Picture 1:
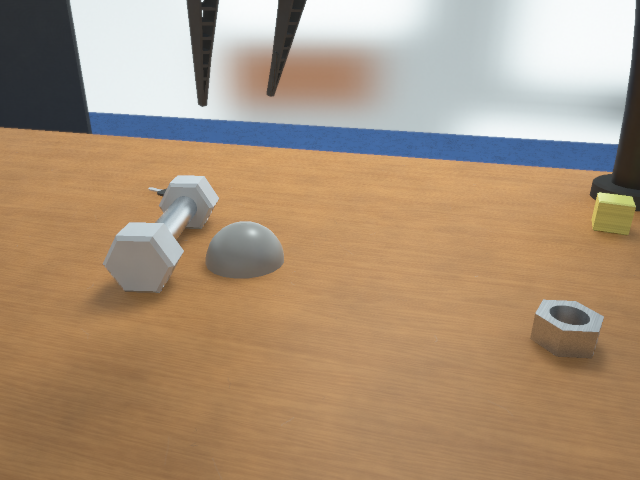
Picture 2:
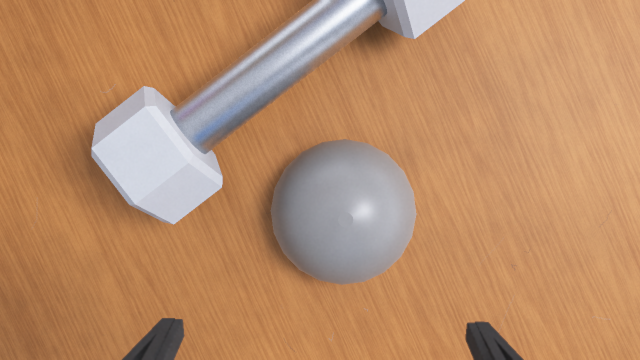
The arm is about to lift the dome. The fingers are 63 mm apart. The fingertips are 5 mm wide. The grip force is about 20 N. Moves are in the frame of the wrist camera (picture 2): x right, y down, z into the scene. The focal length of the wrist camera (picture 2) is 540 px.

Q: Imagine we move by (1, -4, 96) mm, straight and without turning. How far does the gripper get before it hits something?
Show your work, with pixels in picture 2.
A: Path of the gripper's tip: (324, 328) to (325, 251)
Height above the table: 142 mm to 46 mm
Nothing is in the way.
Answer: All the way

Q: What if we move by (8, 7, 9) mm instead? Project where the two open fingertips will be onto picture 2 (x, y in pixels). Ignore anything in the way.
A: (226, 344) and (488, 347)

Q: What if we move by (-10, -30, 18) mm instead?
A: (161, 193) and (405, 195)
